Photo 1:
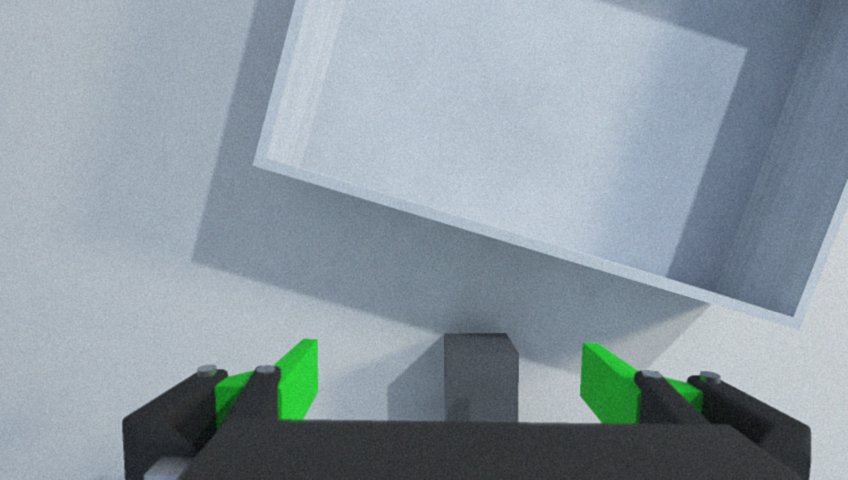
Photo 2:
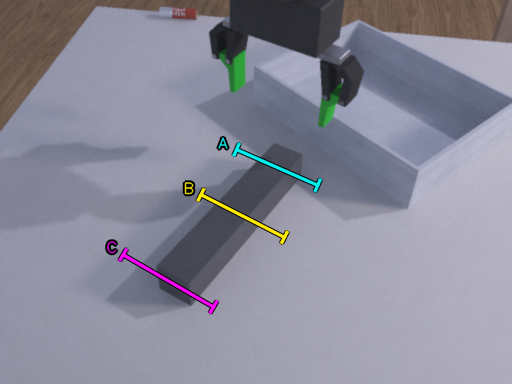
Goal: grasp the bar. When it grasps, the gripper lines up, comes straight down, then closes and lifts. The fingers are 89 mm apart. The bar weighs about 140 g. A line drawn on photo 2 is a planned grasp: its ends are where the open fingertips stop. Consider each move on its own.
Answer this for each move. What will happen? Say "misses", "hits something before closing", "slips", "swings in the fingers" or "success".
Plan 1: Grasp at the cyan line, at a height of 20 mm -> success
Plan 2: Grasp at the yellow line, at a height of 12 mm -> success
